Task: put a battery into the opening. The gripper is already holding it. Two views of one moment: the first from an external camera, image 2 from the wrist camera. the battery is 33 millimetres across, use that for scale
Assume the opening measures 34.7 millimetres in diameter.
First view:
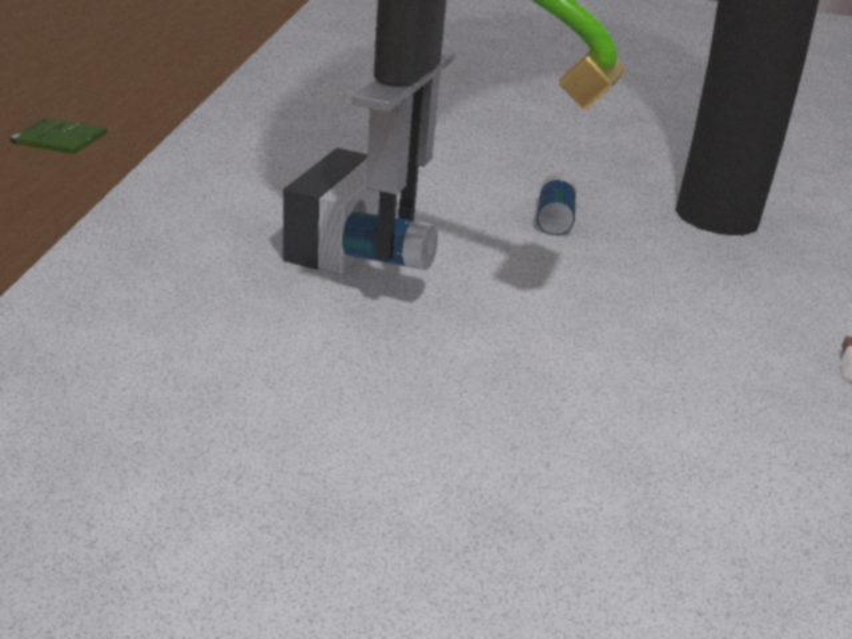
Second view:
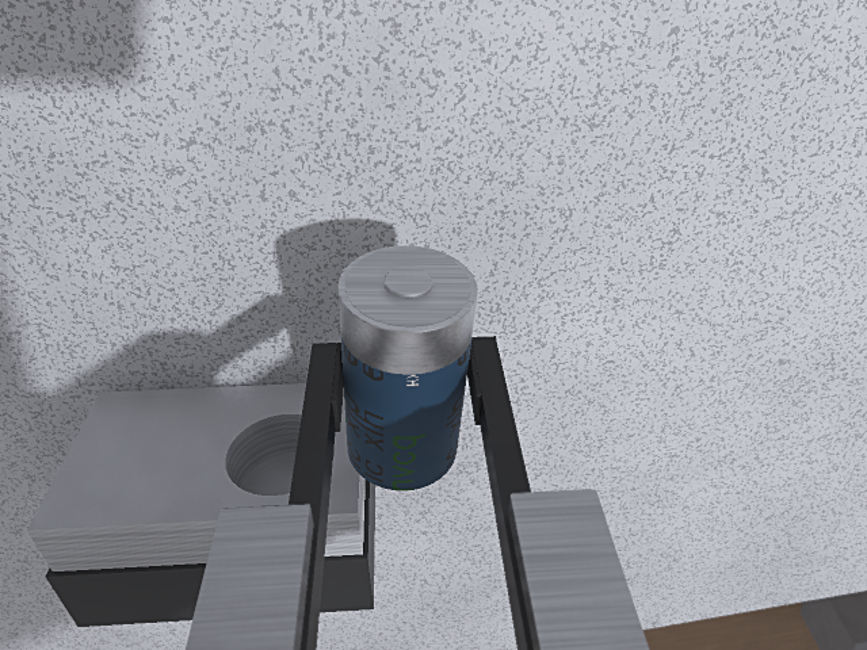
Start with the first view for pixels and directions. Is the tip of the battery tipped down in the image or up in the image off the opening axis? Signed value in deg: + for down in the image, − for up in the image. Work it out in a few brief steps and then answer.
Tip at (351, 233)
50 mm back along its center line: (415, 244)
If it were straight, that would be at (416, 249)
The difference has a component of 4.1 px up in the image
At about 1.41 px/mm, that's 4.1 / 1.41 = 2.9 mm
Its back end leans asin(2.9 / 50) = 3° that way, so its tip points down in the image
Answer: 3

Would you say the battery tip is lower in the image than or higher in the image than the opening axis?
Lower

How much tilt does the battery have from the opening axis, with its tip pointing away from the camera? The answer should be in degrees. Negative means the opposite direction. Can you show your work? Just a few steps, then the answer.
If it were straight, the battery would be seen about 70° from end-on
It's seen about 65° from end-on
Its back end leans 70 - 65 = 5° closer to the camera, so its tip points farther from the camera
Answer: 5

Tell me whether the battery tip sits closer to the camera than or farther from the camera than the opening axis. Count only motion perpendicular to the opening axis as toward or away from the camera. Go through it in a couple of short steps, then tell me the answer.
The first view: tip at (351, 233), opening at (357, 222)
The second view: tip at (402, 444), opening at (281, 452)
Let g be the gap along the axis, d the offset away from the first view's camera, and s the offset downward in the first view
s ≈ 9.4 mm
In the first view it looks -2.0 mm out along the axis: 0.94 g + 0.34 d = -2.0
In the second view it looks 34.8 mm across the axis (right is positive): -0.72 d + 0.7 s = 34.8
Solving: g = 12.0 mm, d = -39.2 mm
Answer: Closer
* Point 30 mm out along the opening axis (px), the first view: (393, 230)
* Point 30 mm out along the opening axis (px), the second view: (265, 382)
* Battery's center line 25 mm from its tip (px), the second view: (404, 387)
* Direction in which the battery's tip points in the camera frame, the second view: [-0.06, 0.75, 0.66]
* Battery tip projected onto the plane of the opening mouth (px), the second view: (403, 471)
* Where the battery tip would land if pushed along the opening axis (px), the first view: (336, 230)

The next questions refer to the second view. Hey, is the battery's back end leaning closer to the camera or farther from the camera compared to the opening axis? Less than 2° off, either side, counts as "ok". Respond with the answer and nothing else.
Closer

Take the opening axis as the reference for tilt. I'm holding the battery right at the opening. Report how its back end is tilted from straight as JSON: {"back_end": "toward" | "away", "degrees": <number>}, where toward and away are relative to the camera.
{"back_end": "toward", "degrees": 6}

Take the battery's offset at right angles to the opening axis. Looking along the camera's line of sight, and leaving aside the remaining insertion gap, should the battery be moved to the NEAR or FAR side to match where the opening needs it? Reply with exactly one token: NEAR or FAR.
FAR
